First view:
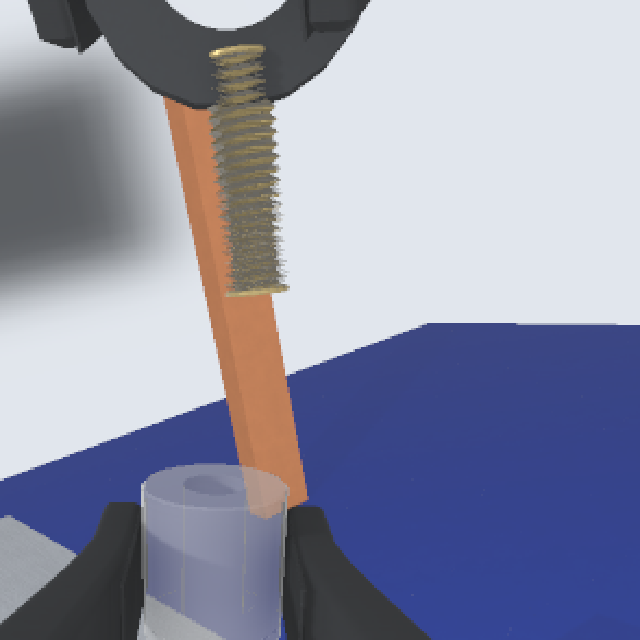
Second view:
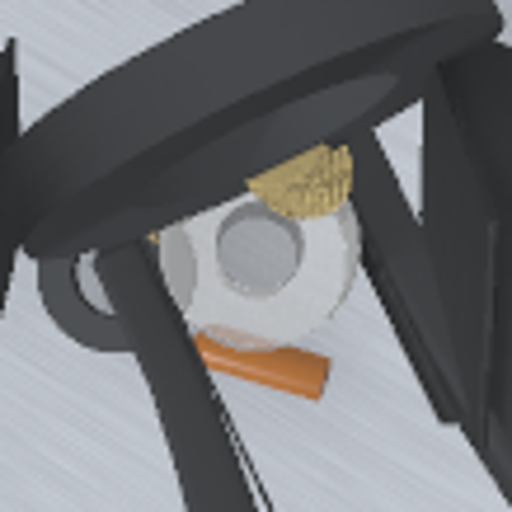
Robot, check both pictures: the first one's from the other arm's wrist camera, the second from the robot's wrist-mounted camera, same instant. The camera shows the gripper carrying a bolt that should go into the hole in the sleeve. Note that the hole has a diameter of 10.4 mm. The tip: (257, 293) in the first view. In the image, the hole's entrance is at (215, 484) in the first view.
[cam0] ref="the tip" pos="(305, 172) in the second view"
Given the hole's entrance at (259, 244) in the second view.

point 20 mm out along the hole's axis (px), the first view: (217, 357)

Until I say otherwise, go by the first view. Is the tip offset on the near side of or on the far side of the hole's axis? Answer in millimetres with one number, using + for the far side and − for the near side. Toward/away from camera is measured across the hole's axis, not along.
3.0
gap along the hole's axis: 29.2 mm

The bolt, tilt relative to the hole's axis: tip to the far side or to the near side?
near side
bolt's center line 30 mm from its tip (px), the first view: (237, 68)
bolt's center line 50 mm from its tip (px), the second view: (241, 99)
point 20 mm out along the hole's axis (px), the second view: (263, 230)
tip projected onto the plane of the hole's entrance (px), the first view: (250, 479)
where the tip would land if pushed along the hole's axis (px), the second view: (294, 201)

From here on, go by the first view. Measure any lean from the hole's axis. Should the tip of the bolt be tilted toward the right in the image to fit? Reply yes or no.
no

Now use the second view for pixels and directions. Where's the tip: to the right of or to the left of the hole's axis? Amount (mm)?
right, 4.0 mm

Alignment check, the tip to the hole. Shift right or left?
left
